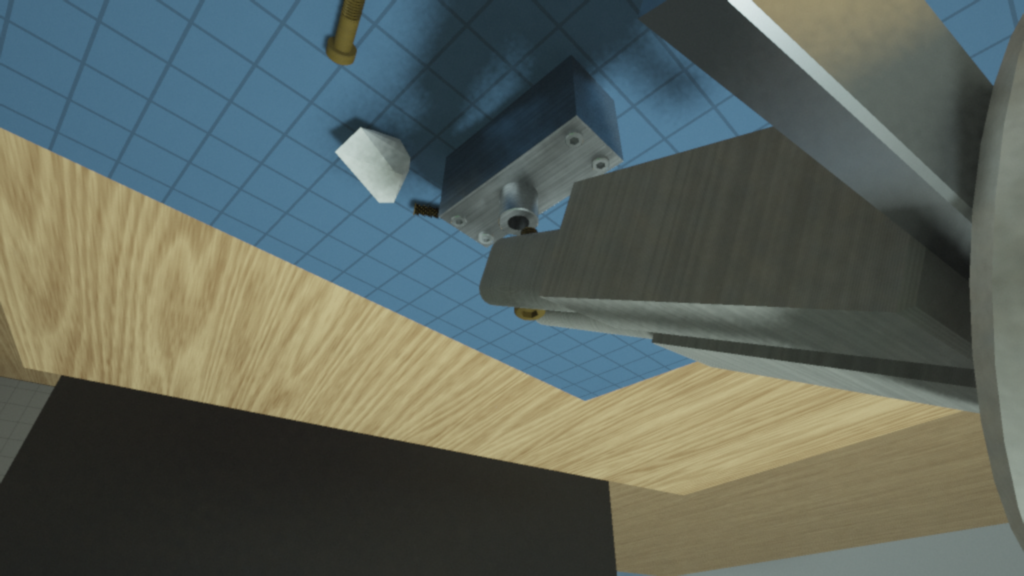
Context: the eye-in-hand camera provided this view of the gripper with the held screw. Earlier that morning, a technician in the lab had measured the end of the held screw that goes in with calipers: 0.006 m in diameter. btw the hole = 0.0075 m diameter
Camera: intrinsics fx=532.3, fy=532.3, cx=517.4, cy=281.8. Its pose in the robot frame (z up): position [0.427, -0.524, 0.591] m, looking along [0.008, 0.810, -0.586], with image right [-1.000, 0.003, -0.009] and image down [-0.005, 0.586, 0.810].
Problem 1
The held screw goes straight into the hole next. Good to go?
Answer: No. Shift the held screw 3.7 mm to the left and 0.6 mm further from the camera. Then push it straight in.

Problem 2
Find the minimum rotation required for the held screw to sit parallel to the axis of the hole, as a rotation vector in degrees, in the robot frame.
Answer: [0, 0, 0]

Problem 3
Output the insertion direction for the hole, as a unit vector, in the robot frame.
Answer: [0.00, 0.00, -1.00]

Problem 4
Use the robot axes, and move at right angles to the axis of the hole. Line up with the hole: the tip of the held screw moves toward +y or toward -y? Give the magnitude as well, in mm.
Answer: +y, 0.6 mm

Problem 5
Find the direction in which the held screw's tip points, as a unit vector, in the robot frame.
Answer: [0.00, 0.00, -1.00]

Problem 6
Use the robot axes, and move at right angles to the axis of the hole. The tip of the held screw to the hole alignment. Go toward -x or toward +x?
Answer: +x
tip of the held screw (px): (529, 232)
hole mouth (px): (518, 222)
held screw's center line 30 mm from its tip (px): (529, 307)
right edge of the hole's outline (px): (529, 222)
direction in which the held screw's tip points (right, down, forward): [0.01, -0.81, 0.59]
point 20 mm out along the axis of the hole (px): (517, 269)
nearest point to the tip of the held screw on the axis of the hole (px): (518, 233)
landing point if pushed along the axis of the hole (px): (529, 221)
